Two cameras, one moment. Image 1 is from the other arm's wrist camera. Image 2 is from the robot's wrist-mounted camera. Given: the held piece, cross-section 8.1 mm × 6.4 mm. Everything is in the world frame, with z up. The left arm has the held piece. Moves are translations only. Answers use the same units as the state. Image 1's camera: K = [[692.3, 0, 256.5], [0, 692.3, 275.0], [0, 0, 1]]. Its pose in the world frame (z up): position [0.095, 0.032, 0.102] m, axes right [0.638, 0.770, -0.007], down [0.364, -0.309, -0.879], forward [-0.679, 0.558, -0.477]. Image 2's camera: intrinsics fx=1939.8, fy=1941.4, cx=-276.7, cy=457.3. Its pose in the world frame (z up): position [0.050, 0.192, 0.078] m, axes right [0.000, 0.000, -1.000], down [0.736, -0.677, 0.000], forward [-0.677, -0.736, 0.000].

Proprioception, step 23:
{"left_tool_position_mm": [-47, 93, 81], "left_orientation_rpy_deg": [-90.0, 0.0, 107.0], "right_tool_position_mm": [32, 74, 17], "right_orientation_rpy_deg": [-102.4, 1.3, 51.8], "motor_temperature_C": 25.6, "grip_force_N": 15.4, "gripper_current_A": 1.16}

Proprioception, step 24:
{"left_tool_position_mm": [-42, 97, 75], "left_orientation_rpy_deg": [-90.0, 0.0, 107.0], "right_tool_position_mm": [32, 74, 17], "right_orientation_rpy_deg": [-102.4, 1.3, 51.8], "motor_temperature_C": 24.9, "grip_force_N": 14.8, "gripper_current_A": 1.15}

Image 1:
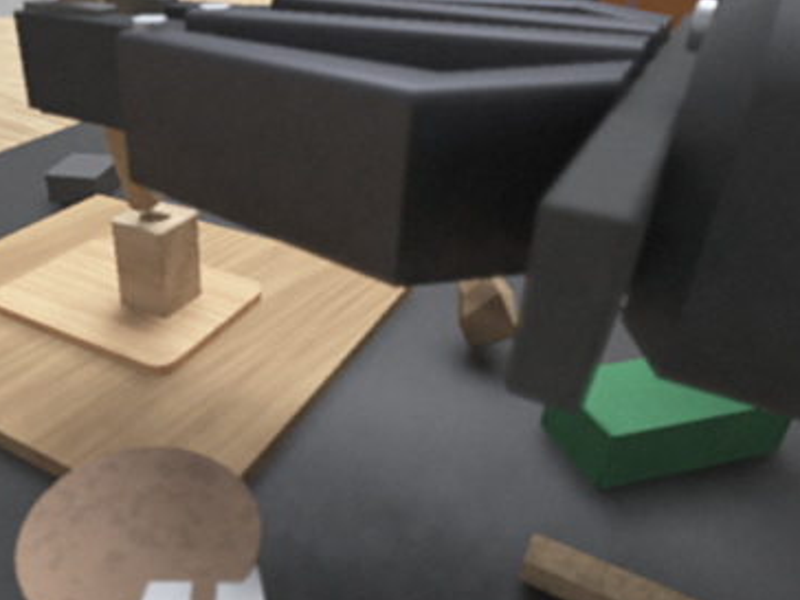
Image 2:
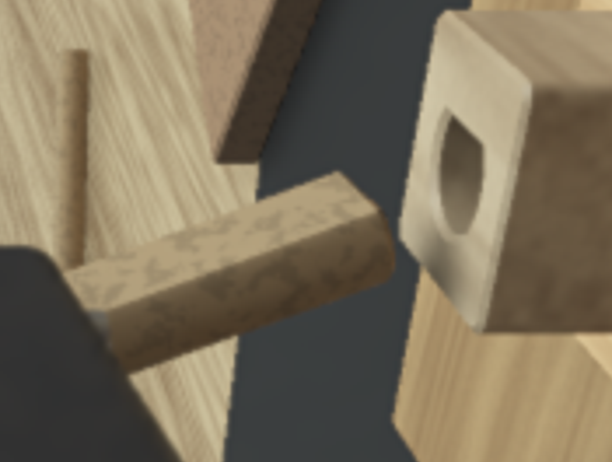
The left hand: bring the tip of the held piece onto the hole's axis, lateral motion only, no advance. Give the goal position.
[-43, 100, 75]
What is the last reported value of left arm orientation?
[-90.0, 0.0, 107.0]
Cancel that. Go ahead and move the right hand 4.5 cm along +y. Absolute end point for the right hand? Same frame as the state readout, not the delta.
[32, 119, 17]
